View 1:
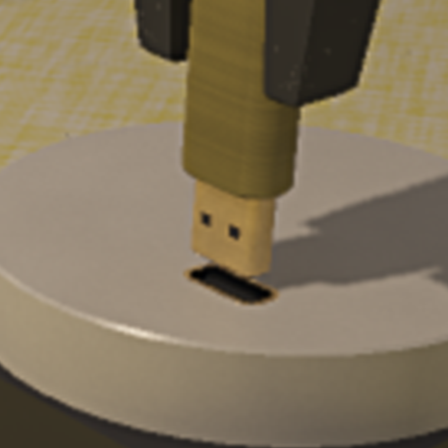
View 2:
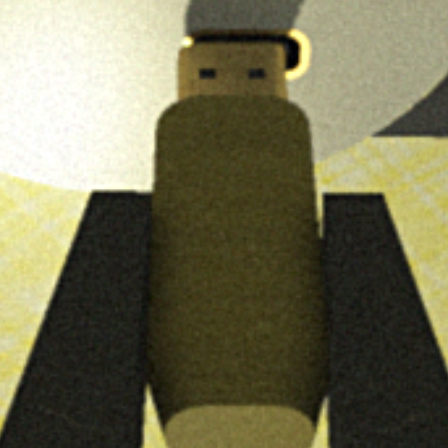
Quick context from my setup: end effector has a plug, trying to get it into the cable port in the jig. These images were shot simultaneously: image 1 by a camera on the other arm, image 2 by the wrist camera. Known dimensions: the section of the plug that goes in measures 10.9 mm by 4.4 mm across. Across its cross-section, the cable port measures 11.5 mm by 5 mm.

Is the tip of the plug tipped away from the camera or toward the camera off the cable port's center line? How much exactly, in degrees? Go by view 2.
0 degrees
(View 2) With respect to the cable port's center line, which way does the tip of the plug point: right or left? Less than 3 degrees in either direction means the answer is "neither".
neither
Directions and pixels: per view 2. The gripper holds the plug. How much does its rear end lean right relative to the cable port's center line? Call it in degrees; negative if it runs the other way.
+1
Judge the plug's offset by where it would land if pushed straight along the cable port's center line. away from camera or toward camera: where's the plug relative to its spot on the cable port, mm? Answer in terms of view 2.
toward camera, 1.2 mm
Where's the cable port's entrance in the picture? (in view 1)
(231, 284)
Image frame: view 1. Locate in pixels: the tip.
(229, 259)
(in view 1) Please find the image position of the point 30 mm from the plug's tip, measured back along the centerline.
(249, 23)
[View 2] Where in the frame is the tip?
(231, 59)
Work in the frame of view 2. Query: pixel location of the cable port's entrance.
(246, 53)
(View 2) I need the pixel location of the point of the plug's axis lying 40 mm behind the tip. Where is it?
(238, 369)
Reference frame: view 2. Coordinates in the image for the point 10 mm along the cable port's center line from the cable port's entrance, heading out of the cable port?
(246, 116)
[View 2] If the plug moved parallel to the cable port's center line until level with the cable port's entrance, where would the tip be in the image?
(231, 44)
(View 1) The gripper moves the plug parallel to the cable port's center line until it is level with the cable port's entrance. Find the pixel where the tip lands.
(228, 277)
